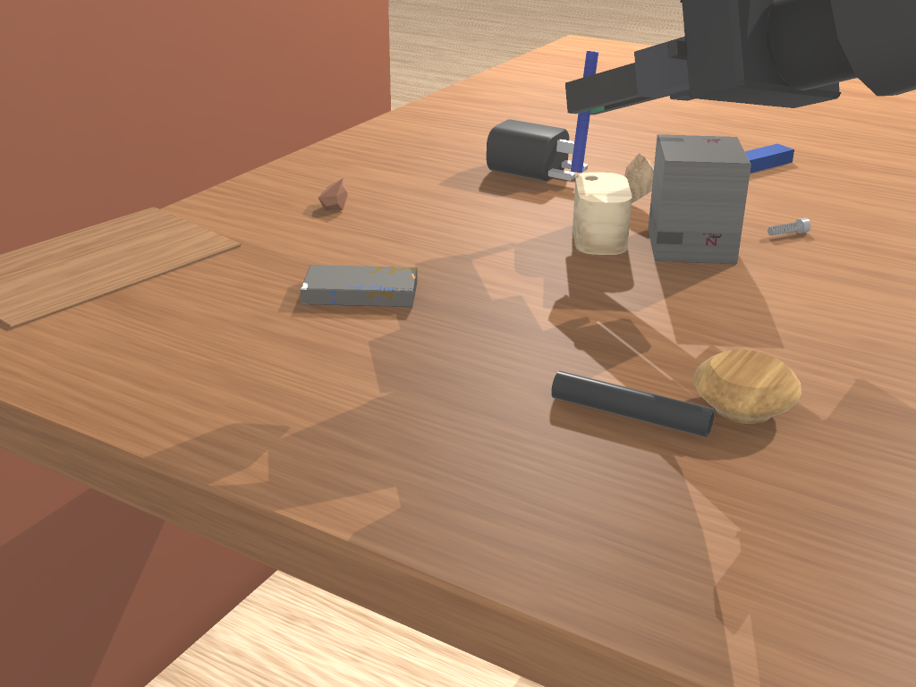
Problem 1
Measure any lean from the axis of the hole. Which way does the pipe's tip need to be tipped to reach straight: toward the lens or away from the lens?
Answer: Away from the lens, by 14°.

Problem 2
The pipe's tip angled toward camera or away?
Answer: toward

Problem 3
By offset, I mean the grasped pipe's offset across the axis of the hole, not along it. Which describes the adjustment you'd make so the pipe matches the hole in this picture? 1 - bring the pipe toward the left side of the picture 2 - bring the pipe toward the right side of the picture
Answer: 2

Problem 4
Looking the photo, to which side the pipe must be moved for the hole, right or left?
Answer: Right

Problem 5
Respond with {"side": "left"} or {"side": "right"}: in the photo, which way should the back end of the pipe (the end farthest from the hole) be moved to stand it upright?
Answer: {"side": "left"}

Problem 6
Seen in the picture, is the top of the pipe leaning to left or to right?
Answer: right

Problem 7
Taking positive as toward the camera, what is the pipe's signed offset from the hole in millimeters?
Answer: -3.7 mm

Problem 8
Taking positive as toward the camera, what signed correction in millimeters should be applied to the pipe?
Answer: +3.7 mm
